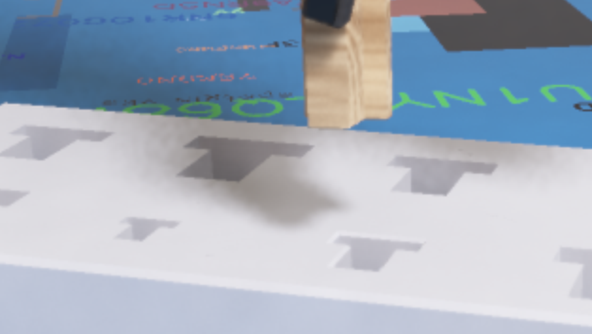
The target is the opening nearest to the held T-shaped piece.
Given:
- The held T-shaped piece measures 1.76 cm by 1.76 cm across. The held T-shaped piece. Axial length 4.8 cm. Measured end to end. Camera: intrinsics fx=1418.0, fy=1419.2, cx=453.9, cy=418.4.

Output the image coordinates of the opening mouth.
(367, 251)
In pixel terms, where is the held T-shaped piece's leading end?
(340, 122)
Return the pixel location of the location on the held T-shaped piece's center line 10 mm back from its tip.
(338, 72)
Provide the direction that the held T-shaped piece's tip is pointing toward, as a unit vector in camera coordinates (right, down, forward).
[0.00, 0.93, 0.36]
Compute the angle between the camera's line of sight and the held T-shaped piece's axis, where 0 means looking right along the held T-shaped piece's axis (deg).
81
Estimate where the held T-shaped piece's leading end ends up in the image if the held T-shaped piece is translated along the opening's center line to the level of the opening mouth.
(344, 248)
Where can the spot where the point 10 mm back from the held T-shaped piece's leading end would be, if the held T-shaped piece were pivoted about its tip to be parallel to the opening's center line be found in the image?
(338, 73)
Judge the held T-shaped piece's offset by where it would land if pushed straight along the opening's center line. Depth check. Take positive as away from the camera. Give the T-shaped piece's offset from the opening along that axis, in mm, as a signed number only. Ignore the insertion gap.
+1.8
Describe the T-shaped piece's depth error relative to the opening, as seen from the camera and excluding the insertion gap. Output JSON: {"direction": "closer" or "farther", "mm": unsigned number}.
{"direction": "farther", "mm": 1.8}
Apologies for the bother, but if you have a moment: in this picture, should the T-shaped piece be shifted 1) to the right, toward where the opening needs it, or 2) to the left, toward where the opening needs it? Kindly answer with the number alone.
1
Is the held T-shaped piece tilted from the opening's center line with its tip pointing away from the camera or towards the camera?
Towards
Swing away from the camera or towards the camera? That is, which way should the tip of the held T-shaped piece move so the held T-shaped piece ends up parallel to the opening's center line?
Away
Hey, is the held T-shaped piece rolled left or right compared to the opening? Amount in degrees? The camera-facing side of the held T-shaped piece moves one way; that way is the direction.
3 deg right
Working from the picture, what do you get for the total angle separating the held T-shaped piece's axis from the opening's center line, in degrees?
7
